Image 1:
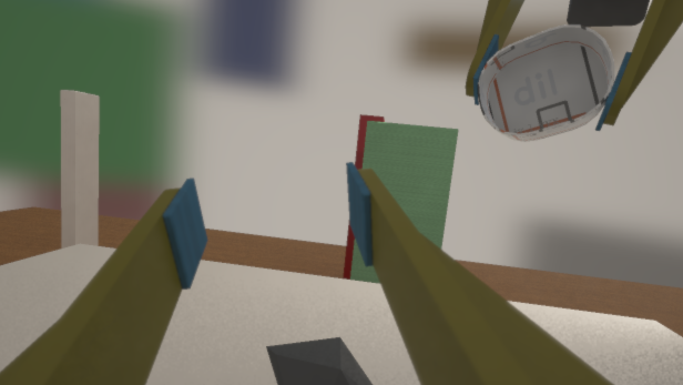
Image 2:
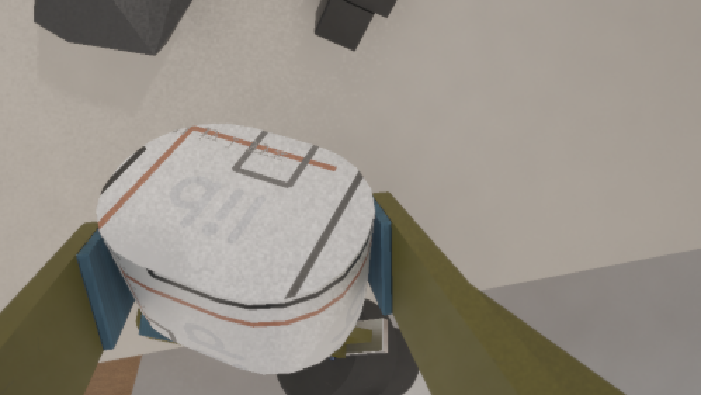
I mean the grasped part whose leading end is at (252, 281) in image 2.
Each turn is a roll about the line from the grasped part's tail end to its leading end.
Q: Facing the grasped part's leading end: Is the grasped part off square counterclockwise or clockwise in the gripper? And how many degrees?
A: Counterclockwise, 31.8°

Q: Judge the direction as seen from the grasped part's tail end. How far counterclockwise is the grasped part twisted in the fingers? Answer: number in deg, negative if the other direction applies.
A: -31.8
